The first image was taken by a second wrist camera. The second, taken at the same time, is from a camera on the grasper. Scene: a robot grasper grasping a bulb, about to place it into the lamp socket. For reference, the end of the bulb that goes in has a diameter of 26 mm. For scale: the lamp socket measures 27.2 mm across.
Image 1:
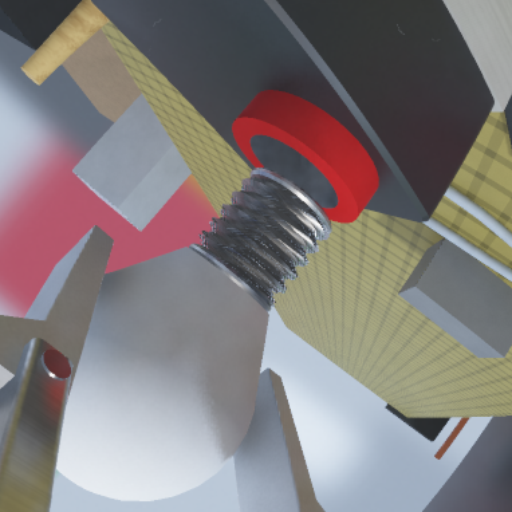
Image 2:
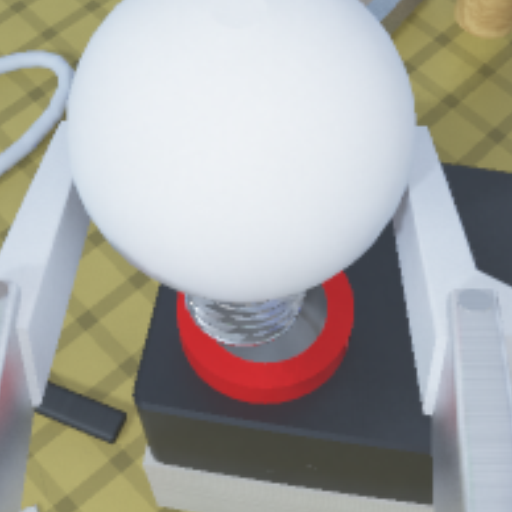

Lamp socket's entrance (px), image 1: (293, 172)
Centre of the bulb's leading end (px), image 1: (292, 199)
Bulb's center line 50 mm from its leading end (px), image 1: (162, 357)
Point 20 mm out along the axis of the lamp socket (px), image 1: (243, 235)
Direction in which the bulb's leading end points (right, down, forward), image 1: [0.65, -0.75, 0.14]
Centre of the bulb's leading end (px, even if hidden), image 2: (244, 295)
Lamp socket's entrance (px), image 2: (265, 306)
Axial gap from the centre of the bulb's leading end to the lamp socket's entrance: 4.9 mm
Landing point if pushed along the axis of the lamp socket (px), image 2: (245, 305)
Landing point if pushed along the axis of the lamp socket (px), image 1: (304, 184)

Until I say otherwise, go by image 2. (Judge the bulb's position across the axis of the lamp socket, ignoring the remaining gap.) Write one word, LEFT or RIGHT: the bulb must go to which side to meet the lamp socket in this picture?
RIGHT

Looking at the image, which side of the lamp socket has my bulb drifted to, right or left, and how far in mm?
Left, 4.5 mm

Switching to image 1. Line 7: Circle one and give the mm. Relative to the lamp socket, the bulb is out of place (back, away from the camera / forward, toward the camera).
Back, away from the camera, 1.9 mm

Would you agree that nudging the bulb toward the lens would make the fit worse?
No
